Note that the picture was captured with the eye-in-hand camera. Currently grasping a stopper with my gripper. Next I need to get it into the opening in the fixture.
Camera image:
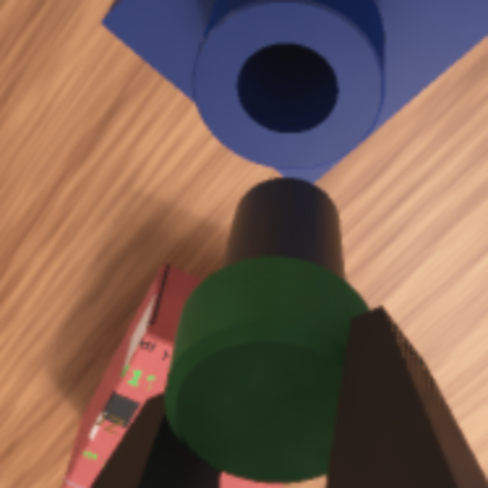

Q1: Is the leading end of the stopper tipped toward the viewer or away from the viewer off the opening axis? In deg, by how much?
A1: 5° away
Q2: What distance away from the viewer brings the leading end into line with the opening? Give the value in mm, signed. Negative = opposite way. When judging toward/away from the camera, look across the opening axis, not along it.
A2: -2.6
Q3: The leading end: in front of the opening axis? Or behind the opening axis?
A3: Behind
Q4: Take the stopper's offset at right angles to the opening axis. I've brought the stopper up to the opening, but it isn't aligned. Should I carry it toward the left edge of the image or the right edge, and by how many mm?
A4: The left edge, 2.0 mm
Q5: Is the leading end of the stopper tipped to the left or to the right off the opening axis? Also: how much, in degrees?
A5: 1° left
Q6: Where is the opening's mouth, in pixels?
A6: (287, 89)
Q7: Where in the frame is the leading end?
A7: (286, 224)
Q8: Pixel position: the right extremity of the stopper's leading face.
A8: (339, 230)
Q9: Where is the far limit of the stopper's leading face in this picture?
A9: (280, 267)
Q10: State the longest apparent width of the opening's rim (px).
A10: 102
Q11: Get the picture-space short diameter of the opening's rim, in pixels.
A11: 90
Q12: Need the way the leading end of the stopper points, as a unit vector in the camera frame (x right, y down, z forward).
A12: [-0.08, -0.42, 0.90]
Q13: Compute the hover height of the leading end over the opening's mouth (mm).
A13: 23.0
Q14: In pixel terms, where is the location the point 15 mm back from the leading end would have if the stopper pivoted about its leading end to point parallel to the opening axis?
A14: (274, 324)
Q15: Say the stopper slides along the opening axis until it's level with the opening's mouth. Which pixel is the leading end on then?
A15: (301, 110)
